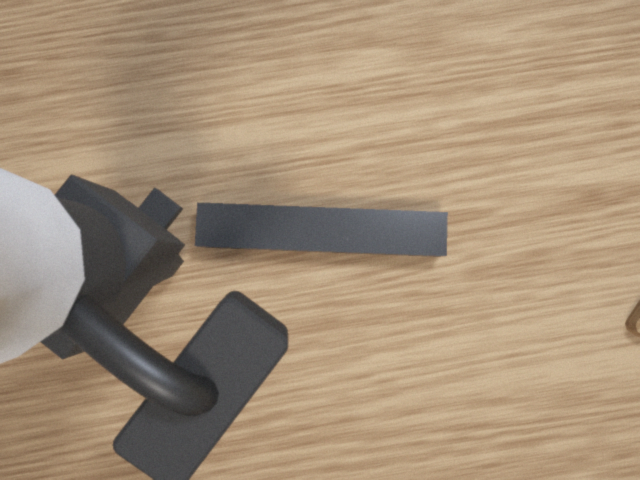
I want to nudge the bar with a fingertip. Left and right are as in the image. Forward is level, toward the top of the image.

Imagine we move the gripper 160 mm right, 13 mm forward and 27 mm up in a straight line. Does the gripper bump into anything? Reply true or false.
false
